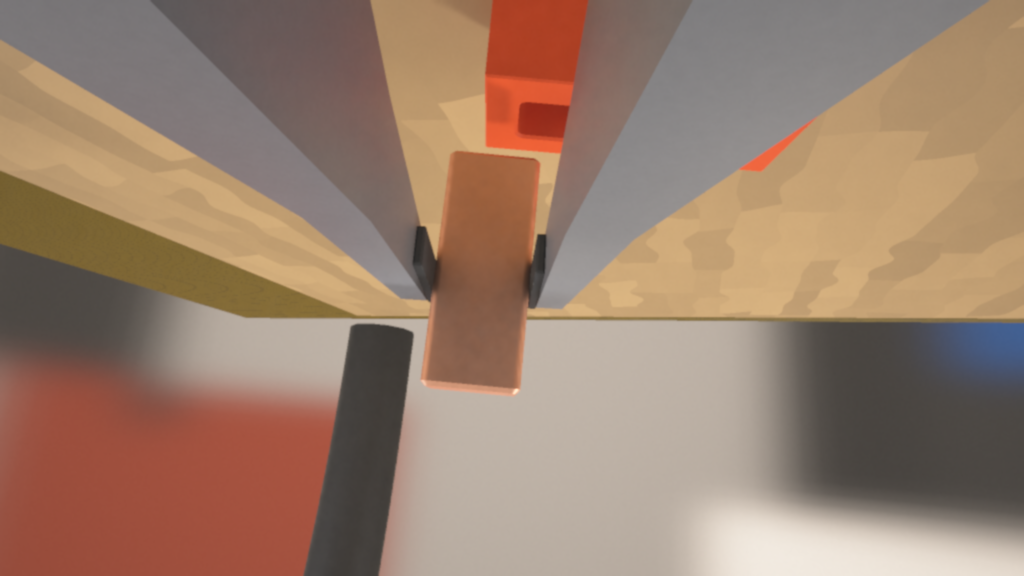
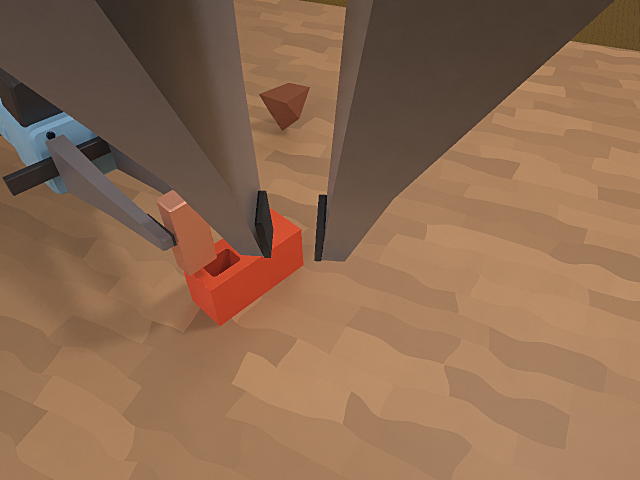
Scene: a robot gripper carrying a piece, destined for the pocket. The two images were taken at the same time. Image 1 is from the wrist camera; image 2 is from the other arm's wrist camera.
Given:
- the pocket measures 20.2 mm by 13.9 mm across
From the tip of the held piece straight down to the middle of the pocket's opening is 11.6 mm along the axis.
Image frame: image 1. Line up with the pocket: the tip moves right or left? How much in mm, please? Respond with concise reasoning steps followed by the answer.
Tip at (495, 166), pocket at (562, 124)
Gap along the axis ≈ 11.6 mm
Pushed straight in, it lands at (499, 120)
Its miss has a component of 62.6 px left
Scale that way ≈ 4.4 px/mm
Offset = 62.6 / 4.4 = 14.2 mm
So: Right, 14.2 mm
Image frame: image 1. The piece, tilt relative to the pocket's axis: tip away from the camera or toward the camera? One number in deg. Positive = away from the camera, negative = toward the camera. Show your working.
If it were straight, the piece would be seen about 63° from end-on
It's seen about 65° from end-on
Its tail end leans 65 - 63 = 2° away from the camera, so its tip points toward the camera
So: -2
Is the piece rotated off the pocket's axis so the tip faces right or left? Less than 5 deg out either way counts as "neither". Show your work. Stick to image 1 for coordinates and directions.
Tip at (495, 166)
30 mm back along its center line: (481, 297)
If it were straight, that would be at (483, 296)
The difference has a component of 2.6 px left
At about 4.79 px/mm, that's 2.6 / 4.79 = 0.5 mm
Its tail end leans asin(0.5 / 30) = 1° that way, so its tip points right
So: neither
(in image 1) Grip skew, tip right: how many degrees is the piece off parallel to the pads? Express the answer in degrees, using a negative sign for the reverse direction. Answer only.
2
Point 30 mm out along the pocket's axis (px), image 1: (555, 249)
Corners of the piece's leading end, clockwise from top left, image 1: (454, 150), (536, 158), (533, 180), (458, 173)
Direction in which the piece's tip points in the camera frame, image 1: [0.09, -0.97, 0.24]
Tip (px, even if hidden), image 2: (197, 261)
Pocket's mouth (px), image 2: (220, 261)
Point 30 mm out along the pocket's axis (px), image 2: (212, 224)
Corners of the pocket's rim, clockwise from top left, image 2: (199, 264), (227, 246), (241, 258), (213, 277)
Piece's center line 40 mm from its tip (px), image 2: (182, 209)
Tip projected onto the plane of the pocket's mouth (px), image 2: (201, 275)
